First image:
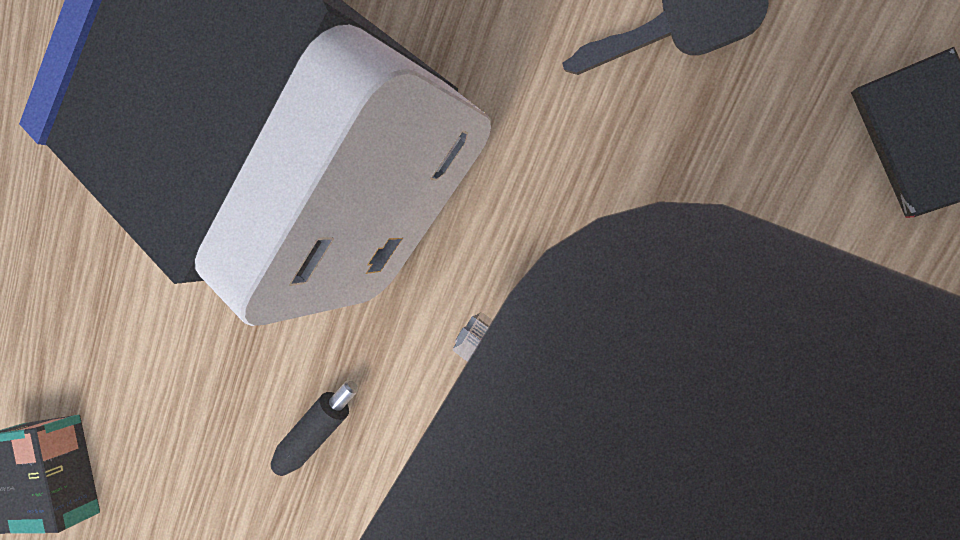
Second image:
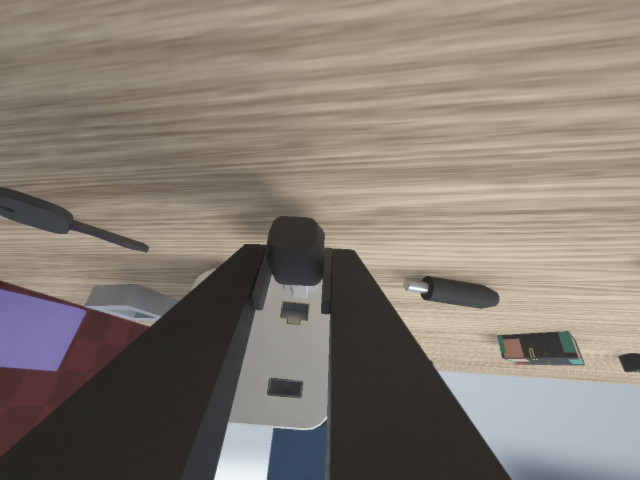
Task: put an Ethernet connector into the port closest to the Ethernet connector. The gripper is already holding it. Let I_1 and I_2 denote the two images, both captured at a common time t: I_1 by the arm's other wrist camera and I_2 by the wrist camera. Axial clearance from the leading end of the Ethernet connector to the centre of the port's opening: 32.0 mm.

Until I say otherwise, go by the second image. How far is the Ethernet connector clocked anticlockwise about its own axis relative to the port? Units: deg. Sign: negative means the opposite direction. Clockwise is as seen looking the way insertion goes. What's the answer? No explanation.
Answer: 1
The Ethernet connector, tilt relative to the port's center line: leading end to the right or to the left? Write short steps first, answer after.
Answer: Leading end at (301, 283)
30 mm back along its center line: (295, 244)
If it were straight, that would be at (308, 244)
The difference has a component of 12.3 px to the left
At about 3.82 px/mm, that's 12.3 / 3.82 = 3.2 mm
Its back end leans asin(3.2 / 30) = 6° that way, so its leading end points to the right
Final answer: Right
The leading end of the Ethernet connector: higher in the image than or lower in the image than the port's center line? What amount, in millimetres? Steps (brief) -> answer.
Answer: Leading end at (301, 283), port at (294, 310)
Gap along the axis ≈ 32.0 mm
Pushed straight in, it lands at (297, 306)
Its miss has a component of 4.4 px toward the top of the picture
Scale that way ≈ 2.17 px/mm
Offset = 4.4 / 2.17 = 2.0 mm
Final answer: 2.0 mm higher
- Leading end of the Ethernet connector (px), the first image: (466, 330)
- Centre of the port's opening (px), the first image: (384, 255)
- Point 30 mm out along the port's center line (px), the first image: (460, 324)
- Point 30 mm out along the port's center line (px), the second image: (297, 290)
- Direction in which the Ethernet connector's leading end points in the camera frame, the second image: [-0.01, 0.48, 0.88]
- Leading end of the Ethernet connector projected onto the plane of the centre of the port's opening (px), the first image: (386, 257)
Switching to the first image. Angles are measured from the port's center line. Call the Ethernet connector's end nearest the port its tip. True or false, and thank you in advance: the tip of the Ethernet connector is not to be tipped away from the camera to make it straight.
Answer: True
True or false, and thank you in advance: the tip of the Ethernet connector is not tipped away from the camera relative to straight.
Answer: False
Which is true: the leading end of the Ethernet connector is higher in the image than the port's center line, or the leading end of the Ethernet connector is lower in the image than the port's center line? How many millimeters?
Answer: 0.0 mm
